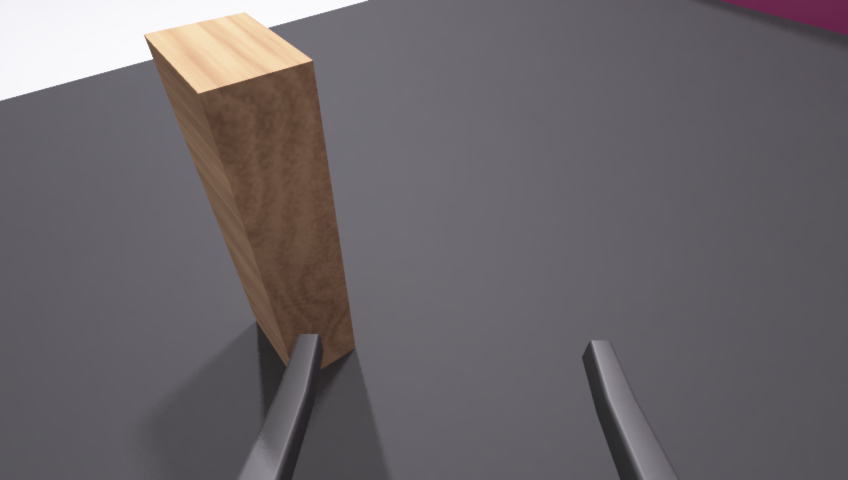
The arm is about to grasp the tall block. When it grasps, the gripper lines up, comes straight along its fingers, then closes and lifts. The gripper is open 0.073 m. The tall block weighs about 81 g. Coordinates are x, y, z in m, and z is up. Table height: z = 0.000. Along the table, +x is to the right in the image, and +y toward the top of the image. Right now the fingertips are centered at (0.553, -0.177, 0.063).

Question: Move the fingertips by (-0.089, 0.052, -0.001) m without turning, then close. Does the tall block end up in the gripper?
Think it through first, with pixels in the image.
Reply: Open fingertips: (91, 215) and (298, 220)
Their height above the table: 0.062 m
Way in: a finger hits the tall block at (285, 282).
Answer: No.
